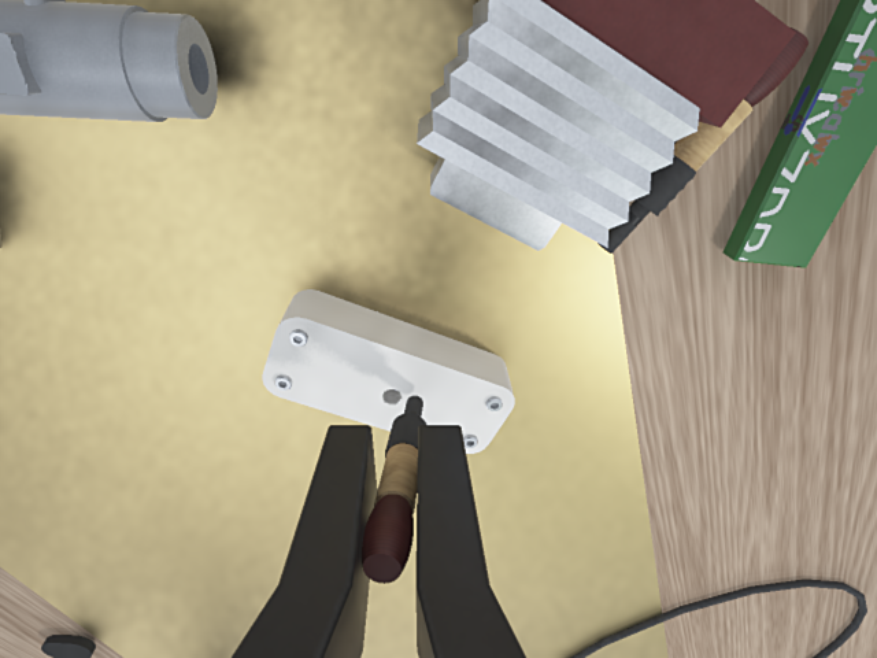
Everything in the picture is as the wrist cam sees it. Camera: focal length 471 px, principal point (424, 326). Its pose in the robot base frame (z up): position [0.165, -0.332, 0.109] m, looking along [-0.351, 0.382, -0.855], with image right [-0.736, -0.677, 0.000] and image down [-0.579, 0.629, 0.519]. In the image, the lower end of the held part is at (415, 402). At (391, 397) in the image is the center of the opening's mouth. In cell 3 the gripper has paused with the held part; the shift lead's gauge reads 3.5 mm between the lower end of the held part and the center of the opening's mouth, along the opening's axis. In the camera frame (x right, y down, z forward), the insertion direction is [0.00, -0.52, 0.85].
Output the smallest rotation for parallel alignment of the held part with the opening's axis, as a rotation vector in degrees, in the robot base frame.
[-5, -11, 0]
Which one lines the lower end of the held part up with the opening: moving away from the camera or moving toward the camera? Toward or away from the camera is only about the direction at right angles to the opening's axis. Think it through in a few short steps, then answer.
Tip at (415, 402), opening at (391, 397)
Gap along the axis ≈ 3.5 mm
Pushed straight in, it lands at (415, 393)
Its miss has a component of 4.8 px toward the camera
Scale that way ≈ 3.02 px/mm
Offset = 4.8 / 3.02 = 1.6 mm
So: Away
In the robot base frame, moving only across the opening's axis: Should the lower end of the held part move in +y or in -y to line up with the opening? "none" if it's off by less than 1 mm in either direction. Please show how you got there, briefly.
Move right ≈ -6.0 mm, along [-0.78, -0.63, 0.00]
Move away from the camera ≈ 1.6 mm, along [-0.63, 0.78, 0.00]
y: -6.0 × -0.63 + 1.6 × 0.78 = 5.0 mm
So: +y
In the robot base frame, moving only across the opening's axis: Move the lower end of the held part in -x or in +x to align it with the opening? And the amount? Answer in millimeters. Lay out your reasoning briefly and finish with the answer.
Move right ≈ -6.0 mm, along [-0.78, -0.63, 0.00]
Move away from the camera ≈ 1.6 mm, along [-0.63, 0.78, 0.00]
x: -6.0 × -0.78 + 1.6 × -0.63 = 3.7 mm
So: +x, 3.7 mm
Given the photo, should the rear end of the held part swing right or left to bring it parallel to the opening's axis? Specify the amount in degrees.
Right, 5°
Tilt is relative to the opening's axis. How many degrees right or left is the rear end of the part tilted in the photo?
5° left.
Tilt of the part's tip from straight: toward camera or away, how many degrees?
Away, 11°
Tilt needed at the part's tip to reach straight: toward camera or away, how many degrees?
Toward, 11°
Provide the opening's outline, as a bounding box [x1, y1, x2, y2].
[382, 389, 401, 404]
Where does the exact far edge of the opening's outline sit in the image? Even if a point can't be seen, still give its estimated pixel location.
(391, 404)
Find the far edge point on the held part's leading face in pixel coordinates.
(414, 410)
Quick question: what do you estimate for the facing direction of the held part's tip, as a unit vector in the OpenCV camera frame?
[0.08, -0.34, 0.94]
